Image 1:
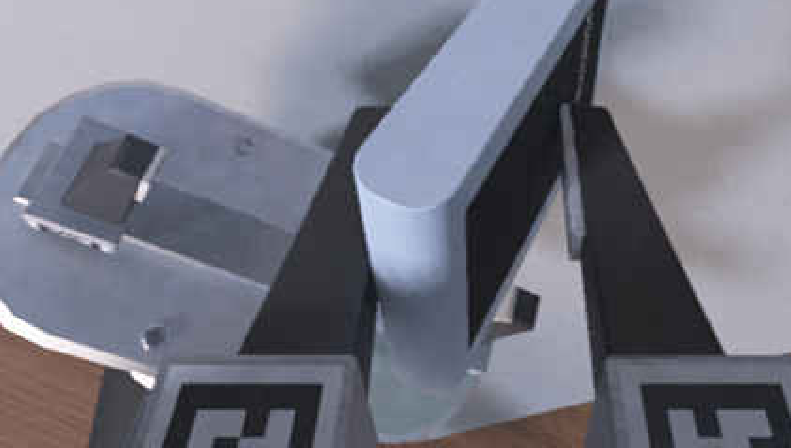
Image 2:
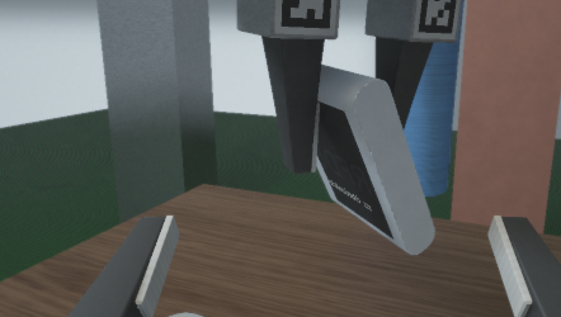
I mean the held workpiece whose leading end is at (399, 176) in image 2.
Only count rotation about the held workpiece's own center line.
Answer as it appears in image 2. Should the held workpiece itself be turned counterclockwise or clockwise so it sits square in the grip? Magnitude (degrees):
28 degrees clockwise
